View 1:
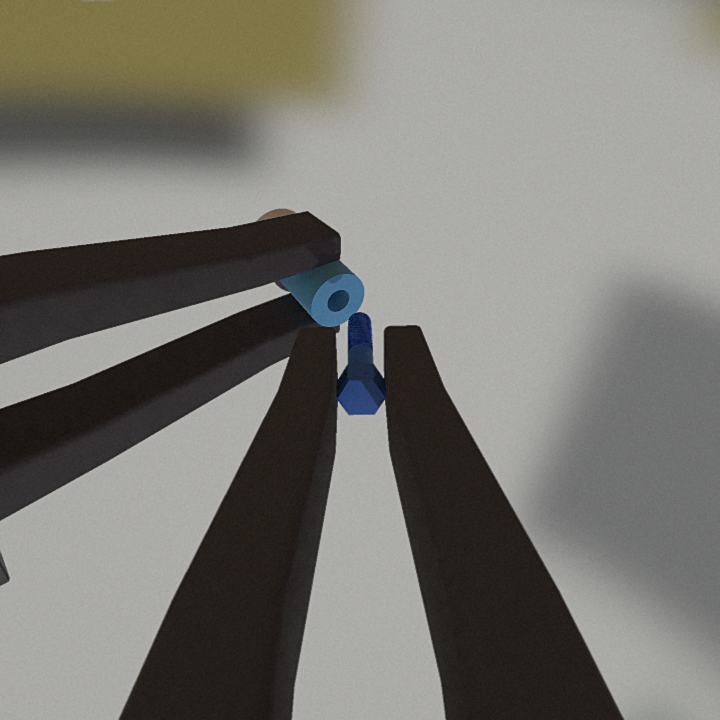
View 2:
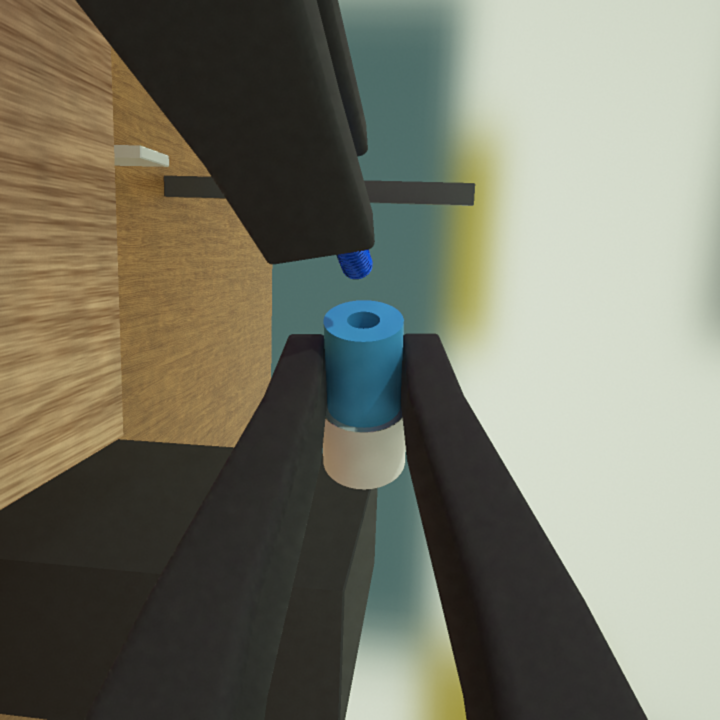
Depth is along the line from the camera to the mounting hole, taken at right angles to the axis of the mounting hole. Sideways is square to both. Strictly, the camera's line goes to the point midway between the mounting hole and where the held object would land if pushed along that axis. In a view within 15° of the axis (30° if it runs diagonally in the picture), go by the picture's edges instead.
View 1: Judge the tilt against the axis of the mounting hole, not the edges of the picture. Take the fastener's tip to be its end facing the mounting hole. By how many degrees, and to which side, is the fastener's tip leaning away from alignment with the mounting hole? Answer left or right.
17.3 degrees, right
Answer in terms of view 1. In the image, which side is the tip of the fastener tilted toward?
Right
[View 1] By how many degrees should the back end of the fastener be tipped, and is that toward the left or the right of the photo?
17.3°, toward the right.
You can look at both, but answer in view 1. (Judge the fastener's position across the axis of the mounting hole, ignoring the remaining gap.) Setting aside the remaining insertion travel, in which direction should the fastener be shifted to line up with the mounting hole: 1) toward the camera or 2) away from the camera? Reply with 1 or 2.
2
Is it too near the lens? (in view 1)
Yes
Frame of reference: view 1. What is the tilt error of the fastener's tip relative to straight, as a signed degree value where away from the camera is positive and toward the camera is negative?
+27.3°
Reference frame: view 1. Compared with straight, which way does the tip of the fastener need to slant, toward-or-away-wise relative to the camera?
Toward the camera
